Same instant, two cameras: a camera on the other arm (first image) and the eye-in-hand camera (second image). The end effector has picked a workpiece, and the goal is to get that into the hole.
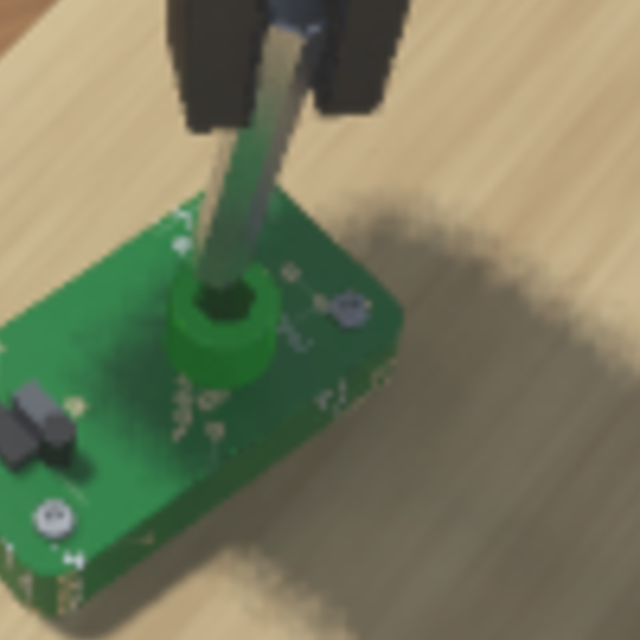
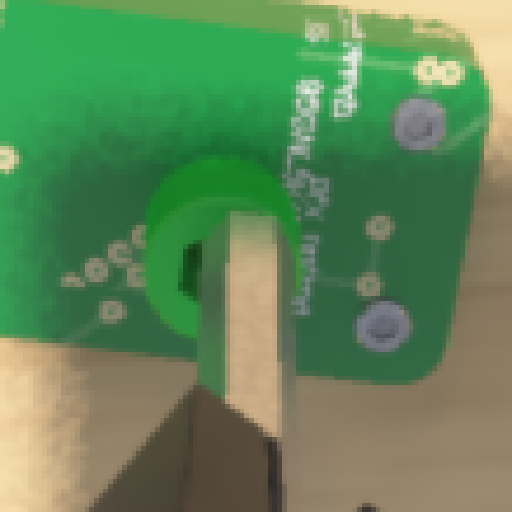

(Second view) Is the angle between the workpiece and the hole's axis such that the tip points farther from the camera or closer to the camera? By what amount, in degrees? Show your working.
Tip at (247, 246)
20 mm back along its center line: (246, 394)
If it were straight, that would be at (253, 361)
The difference has a component of 33.3 px farther from the camera
At about 14.11 px/mm, that's 33.3 / 14.11 = 2.4 mm
Its tail end leans asin(2.4 / 20) = 7° that way, so its tip points closer to the camera
Answer: 7 deg closer
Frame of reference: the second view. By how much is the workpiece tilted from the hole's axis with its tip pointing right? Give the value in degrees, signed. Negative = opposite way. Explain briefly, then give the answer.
Tip at (247, 246)
20 mm back along its center line: (246, 394)
If it were straight, that would be at (253, 361)
The difference has a component of 7.9 px left
At about 15.47 px/mm, that's 7.9 / 15.47 = 0.5 mm
Its tail end leans asin(0.5 / 20) = 1° that way, so its tip points right
Answer: 1
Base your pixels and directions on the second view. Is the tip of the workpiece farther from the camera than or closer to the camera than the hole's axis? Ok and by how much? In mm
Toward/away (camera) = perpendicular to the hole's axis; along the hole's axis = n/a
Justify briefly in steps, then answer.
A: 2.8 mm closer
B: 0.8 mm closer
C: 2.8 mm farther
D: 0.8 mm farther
The second view: tip at (247, 246), hole at (222, 273)
The first view: tip at (216, 264), hole at (224, 298)
Let g be the gap along the axis, d the offset away from the second view's camera, and s the offset to the right in the second view
s ≈ 1.9 mm
In the second view it looks -1.9 mm out along the axis: 0.38 g + 0.92 d - 0.01 s = -1.9
In the first view it looks 3.5 mm out along the axis: 0.53 g - 0.45 d + 0.71 s = 3.5
Solving: g = 1.7 mm, d = -2.8 mm
Answer: A
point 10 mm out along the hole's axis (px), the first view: (231, 247)
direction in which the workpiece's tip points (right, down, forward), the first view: [-0.05, 0.52, 0.86]
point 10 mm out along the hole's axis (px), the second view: (223, 328)
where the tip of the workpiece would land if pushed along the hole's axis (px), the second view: (246, 237)
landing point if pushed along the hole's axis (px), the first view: (215, 272)
